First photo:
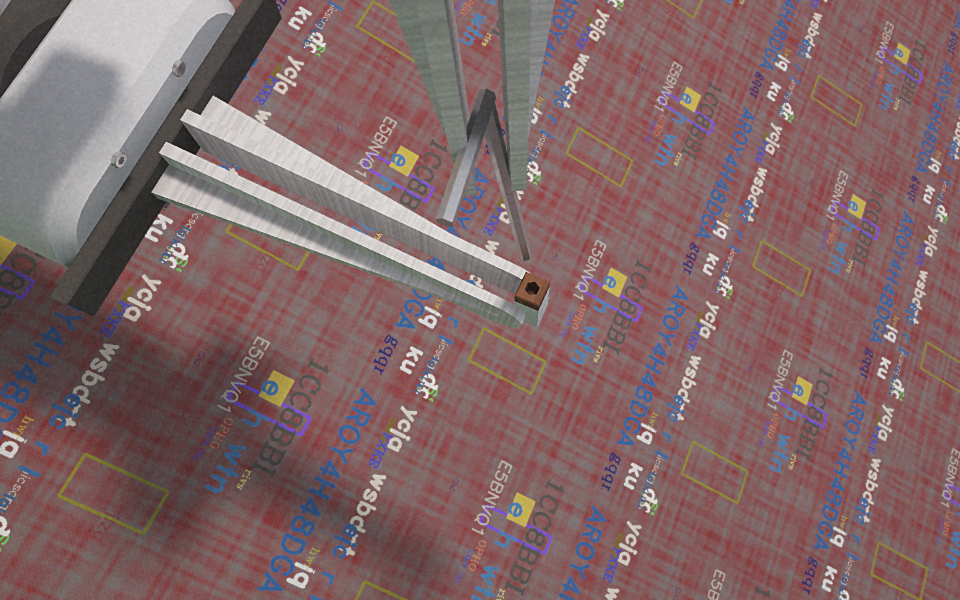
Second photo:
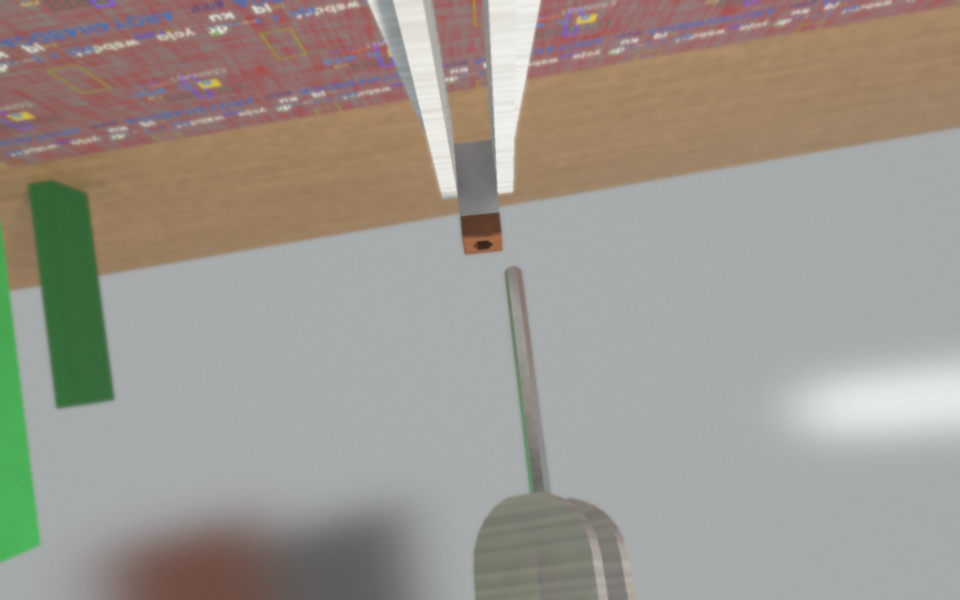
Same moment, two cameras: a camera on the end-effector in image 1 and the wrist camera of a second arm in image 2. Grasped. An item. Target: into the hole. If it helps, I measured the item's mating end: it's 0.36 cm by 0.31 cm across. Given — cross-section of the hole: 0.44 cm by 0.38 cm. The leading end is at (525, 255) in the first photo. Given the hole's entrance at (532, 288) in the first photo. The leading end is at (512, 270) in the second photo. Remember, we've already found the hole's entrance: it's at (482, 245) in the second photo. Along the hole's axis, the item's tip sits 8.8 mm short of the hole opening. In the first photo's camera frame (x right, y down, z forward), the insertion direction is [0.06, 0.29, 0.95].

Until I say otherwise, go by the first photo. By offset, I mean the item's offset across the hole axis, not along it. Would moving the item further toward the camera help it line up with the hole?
Yes
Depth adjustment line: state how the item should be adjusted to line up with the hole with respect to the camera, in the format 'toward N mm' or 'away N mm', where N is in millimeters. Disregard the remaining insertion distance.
toward 6.8 mm
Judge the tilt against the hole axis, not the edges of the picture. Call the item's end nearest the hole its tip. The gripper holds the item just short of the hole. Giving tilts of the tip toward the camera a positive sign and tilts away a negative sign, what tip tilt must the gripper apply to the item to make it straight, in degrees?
-3°
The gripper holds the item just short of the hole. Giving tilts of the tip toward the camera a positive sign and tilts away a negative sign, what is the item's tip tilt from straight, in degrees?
+3°
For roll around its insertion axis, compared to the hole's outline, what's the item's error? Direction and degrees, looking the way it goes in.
Counterclockwise 9°
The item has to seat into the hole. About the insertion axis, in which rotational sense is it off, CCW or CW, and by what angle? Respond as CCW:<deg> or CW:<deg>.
CCW:9
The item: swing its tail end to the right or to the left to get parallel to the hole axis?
right
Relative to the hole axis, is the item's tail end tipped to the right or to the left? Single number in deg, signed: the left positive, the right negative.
6
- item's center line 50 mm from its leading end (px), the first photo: (501, 163)
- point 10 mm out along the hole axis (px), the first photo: (532, 277)
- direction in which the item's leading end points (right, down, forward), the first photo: [0.17, 0.34, 0.93]
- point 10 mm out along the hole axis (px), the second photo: (487, 287)
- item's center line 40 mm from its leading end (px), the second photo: (537, 466)
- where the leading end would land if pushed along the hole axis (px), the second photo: (508, 231)
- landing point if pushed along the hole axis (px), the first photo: (525, 266)
